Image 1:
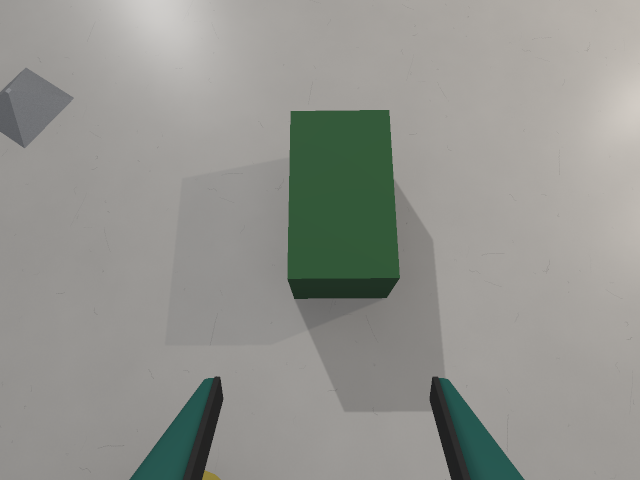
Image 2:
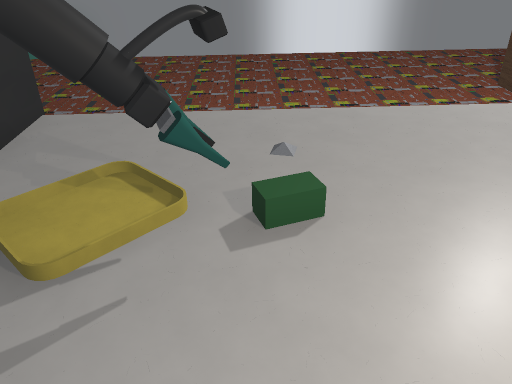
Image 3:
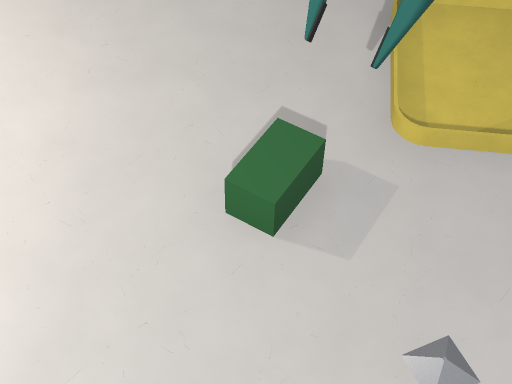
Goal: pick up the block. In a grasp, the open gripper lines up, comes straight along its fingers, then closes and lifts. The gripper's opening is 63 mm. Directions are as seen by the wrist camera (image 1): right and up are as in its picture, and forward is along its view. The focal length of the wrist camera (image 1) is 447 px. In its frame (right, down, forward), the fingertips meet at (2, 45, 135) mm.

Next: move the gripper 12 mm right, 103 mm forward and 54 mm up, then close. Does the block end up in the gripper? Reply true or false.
true

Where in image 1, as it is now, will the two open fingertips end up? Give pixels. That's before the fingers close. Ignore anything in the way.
(287, 221) and (405, 221)

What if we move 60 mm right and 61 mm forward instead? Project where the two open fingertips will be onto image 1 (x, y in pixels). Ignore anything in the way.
(388, 341) and (533, 341)
